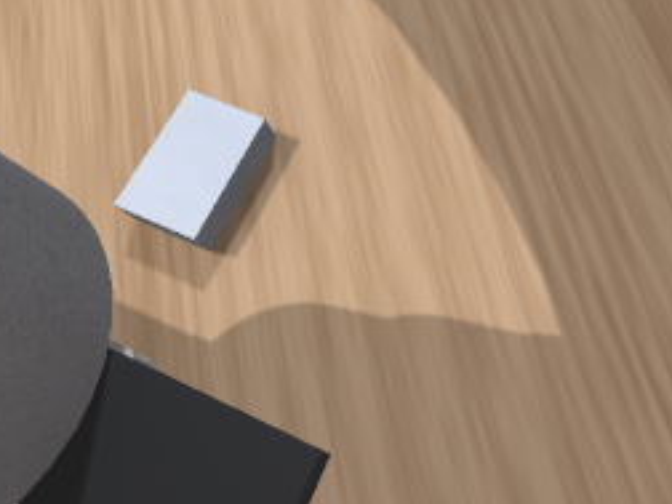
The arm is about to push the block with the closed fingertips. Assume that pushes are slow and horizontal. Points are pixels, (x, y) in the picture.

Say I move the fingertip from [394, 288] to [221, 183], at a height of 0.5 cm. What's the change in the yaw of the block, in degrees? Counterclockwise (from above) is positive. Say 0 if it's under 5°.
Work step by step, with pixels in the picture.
In the picture, it goes mostly left.
The center of mass is at [199, 168].
The push's line passes through the center of mass.
Pushing left, through the center of mass, slides it with almost no turn.
Answer: 0
